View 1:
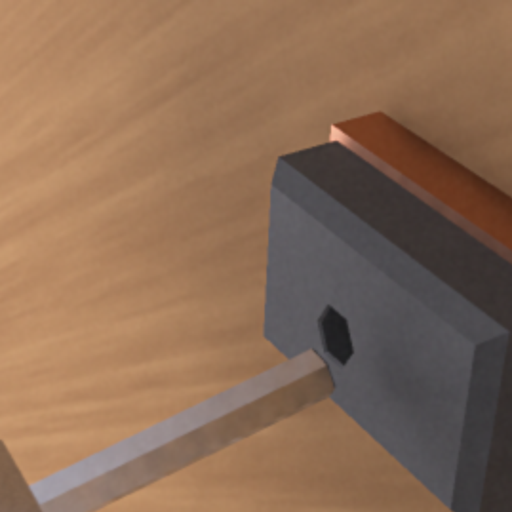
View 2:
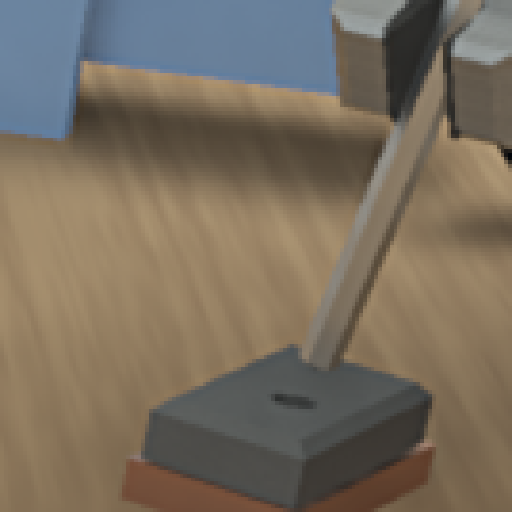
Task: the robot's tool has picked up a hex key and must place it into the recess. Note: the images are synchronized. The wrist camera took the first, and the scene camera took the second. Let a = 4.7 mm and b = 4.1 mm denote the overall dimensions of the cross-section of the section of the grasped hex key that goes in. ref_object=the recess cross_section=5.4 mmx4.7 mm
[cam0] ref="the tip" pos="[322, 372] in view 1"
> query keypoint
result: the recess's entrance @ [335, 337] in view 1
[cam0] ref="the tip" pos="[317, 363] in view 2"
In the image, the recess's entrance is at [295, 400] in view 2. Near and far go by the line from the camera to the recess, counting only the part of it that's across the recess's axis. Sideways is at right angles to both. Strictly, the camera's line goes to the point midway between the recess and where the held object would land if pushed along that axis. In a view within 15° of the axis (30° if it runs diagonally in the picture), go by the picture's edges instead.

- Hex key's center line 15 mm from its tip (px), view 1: [167, 447]
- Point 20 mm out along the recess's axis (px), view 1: [129, 400]
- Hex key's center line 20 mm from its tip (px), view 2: [381, 211]
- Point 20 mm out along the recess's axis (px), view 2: [328, 236]
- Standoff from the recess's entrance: 3.7 mm
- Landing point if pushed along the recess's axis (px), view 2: [311, 392]
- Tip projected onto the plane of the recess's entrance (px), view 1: [360, 360]
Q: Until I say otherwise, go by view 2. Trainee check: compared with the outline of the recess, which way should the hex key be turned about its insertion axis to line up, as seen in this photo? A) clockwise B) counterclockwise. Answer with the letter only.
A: B
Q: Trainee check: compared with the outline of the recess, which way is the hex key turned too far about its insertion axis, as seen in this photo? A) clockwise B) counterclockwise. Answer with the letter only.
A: A
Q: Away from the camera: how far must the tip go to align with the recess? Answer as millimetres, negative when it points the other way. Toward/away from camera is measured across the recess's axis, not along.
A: -3.7
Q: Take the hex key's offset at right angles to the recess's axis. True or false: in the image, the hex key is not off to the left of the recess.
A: True
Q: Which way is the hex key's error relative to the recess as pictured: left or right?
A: Right
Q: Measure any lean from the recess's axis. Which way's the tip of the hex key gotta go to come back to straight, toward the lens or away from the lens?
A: Toward
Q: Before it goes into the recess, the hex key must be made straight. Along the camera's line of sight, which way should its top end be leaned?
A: Away from the camera
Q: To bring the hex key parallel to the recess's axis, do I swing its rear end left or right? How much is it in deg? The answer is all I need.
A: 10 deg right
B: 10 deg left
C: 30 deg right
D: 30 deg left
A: B
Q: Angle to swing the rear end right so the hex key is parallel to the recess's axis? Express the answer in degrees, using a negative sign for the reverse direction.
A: -10
